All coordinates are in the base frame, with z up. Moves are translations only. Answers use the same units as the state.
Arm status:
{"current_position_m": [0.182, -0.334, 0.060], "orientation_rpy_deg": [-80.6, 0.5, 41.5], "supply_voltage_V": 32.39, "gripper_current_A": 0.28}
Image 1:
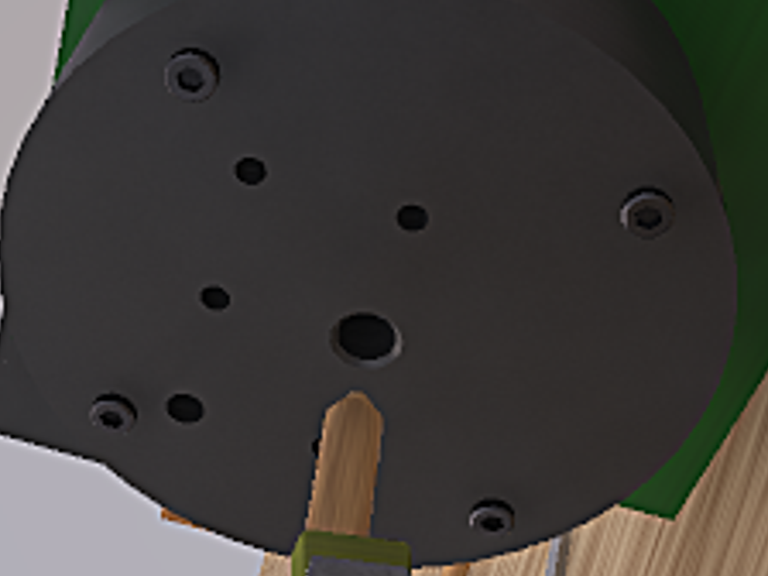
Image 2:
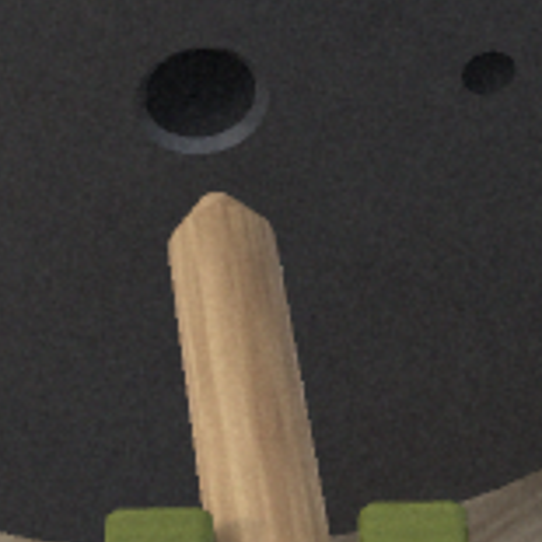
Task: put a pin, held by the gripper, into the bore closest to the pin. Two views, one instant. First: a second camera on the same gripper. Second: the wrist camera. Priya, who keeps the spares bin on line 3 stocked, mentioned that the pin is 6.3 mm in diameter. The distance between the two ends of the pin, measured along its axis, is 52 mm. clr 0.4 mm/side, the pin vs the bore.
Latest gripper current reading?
0.28 A
